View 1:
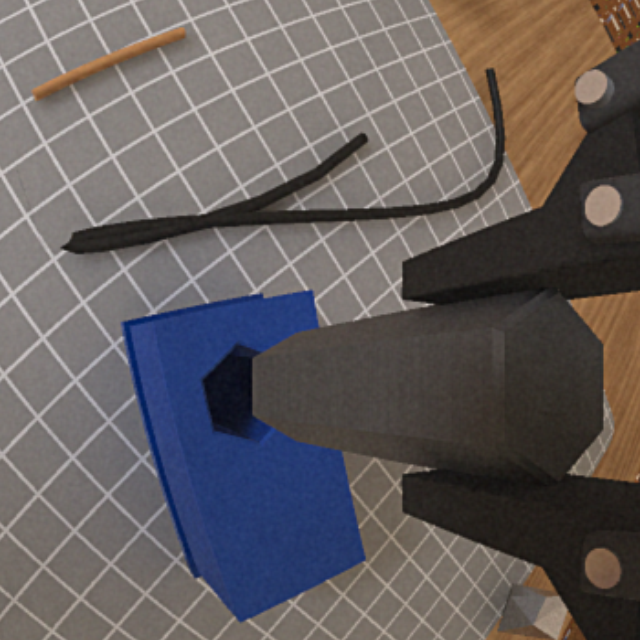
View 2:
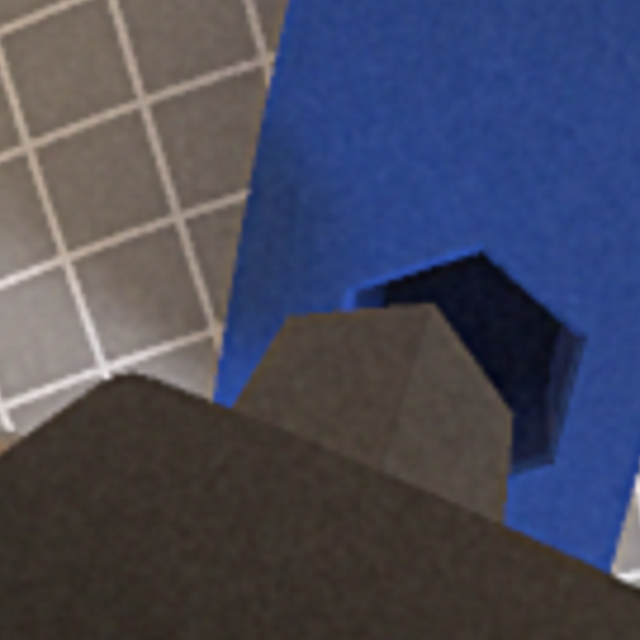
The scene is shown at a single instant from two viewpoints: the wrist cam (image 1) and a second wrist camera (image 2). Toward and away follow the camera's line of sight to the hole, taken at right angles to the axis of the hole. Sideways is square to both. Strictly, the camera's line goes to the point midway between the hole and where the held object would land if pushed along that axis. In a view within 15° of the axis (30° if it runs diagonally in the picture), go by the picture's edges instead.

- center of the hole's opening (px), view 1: [249, 394]
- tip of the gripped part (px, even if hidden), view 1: [294, 386]
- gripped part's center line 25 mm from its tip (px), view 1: [339, 386]
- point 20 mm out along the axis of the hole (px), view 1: [278, 400]
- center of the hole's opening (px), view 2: [451, 375]
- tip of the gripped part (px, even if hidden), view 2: [372, 420]
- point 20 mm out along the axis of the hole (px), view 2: [437, 423]
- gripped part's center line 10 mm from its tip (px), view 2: [360, 457]
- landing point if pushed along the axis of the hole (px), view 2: [391, 379]
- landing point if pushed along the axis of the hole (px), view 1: [268, 382]
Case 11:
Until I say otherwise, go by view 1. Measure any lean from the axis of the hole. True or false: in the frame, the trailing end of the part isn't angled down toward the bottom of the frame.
True
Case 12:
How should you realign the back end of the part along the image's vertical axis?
Tilt it down
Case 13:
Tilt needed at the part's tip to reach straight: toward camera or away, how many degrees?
Toward, 3°
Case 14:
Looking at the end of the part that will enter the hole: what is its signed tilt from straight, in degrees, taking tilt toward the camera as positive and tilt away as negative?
-3°
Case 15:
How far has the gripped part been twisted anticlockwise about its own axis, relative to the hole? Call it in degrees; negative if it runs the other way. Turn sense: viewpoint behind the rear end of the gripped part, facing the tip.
-14
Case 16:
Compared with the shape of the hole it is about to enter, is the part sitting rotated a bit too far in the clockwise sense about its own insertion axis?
Yes
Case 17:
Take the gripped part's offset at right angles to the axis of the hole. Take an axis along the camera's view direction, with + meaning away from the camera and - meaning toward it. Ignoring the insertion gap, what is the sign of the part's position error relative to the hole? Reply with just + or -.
+
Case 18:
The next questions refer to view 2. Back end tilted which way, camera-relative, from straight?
Away from the camera.
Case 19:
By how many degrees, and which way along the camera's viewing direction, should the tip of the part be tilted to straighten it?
4° away from the camera
